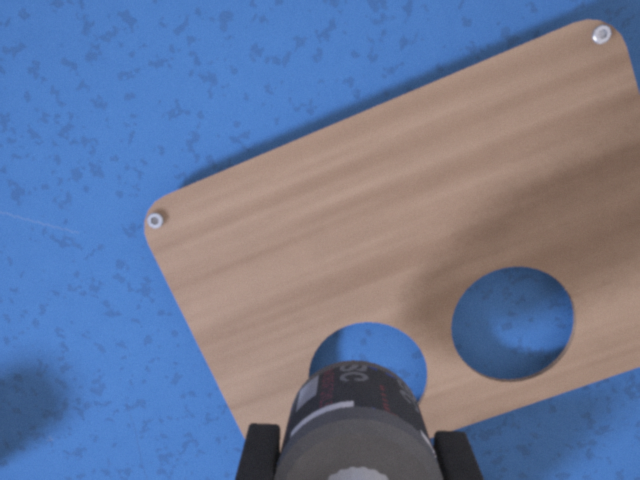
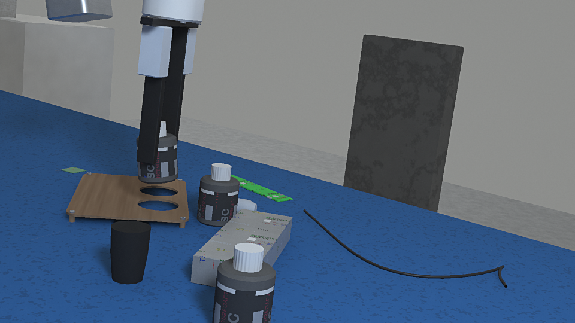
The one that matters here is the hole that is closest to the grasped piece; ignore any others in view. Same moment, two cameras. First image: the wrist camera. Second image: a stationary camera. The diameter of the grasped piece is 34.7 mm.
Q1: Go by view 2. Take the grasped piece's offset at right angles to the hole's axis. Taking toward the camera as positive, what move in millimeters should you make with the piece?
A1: -4.6 mm
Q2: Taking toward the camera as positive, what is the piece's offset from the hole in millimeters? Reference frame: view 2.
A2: 4.6 mm
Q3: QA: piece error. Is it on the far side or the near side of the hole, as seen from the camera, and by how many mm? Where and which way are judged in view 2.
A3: Near side, 4.6 mm
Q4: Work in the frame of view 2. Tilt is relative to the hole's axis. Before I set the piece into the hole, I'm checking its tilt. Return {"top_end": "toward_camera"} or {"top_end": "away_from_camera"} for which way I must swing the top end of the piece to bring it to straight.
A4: {"top_end": "toward_camera"}
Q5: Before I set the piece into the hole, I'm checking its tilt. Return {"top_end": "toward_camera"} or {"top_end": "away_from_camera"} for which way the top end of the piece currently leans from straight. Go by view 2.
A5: {"top_end": "away_from_camera"}
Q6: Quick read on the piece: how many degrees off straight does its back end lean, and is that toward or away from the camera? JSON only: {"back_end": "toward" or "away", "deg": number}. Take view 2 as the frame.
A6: {"back_end": "away", "deg": 2}
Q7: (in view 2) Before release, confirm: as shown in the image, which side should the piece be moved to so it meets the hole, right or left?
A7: Right
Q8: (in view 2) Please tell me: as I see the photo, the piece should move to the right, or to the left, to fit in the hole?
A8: To the right
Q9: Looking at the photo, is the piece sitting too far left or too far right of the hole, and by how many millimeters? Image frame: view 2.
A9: Too far left, 1.6 mm
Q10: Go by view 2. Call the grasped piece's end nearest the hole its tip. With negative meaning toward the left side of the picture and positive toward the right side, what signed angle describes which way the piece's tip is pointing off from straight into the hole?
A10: +7°
